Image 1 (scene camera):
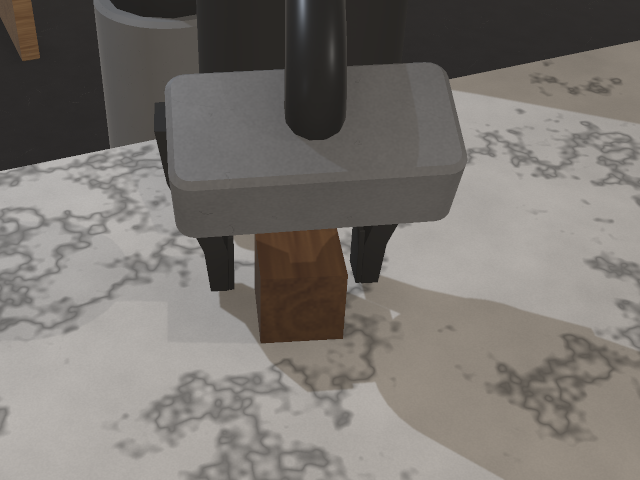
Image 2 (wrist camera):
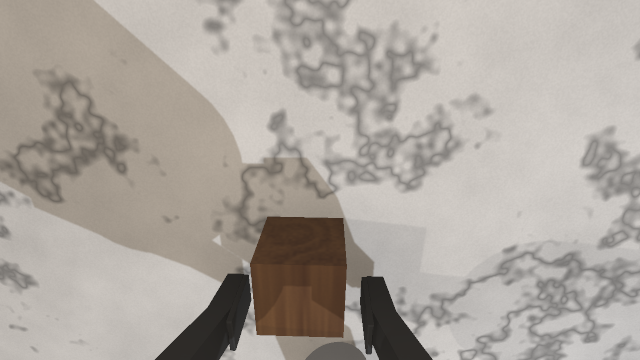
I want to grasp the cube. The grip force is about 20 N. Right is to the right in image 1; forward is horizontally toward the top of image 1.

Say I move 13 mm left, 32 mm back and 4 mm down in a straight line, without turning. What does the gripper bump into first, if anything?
The cube
